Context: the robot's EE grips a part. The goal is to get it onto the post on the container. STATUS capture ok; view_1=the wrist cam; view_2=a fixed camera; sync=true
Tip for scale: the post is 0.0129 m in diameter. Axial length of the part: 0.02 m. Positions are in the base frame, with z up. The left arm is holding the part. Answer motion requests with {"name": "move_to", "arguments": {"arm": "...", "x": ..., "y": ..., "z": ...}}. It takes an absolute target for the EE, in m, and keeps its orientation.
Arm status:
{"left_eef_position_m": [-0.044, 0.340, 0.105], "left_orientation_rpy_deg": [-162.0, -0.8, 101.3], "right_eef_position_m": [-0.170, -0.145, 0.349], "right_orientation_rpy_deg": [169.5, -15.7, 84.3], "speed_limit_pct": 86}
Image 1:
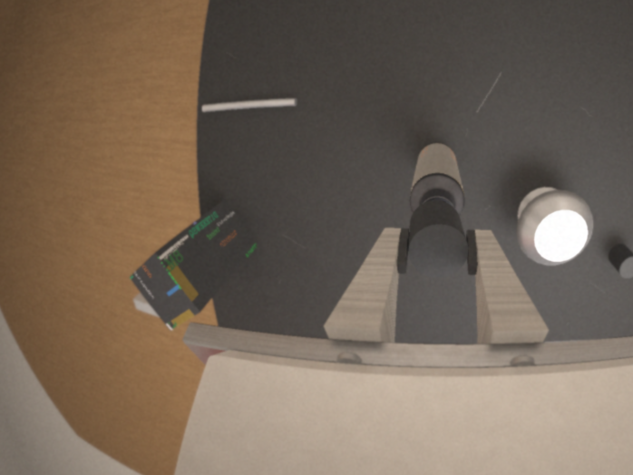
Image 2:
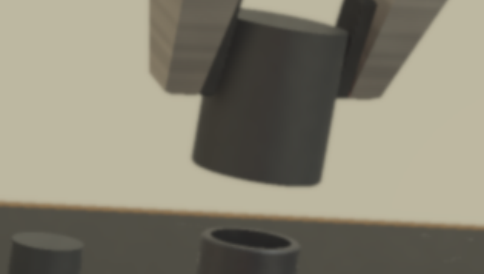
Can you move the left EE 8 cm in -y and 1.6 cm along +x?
{"name": "move_to", "arguments": {"arm": "left", "x": -0.028, "y": 0.260, "z": 0.105}}
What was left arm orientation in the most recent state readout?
[-162.0, -0.8, 101.3]
